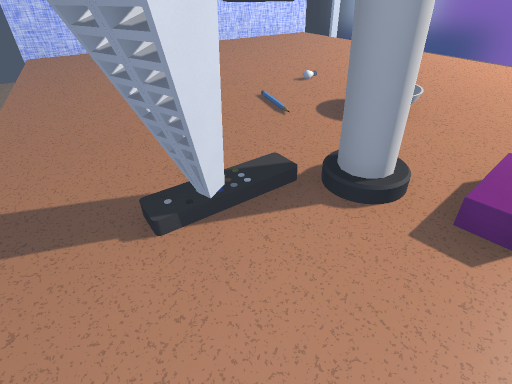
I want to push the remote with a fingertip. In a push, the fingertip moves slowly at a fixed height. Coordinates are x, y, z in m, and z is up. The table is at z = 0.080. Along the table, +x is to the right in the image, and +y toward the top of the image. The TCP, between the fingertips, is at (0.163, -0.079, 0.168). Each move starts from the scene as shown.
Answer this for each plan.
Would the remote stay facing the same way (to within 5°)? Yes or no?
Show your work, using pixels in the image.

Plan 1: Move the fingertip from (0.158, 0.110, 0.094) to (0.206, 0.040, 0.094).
Center of mass: (225, 188)
Path: (233, 154) to (276, 184)
Looking along the push, its line passes 0.042 m left of the center of mass.
Pushing on the left turns it clockwise.
Answer: No

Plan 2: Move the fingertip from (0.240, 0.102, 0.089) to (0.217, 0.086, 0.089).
Center of mass: (225, 188)
Path: (302, 158) to (283, 165)
The line of the push goes through the center of mass.
That leaves almost no lever to turn it.
Answer: Yes
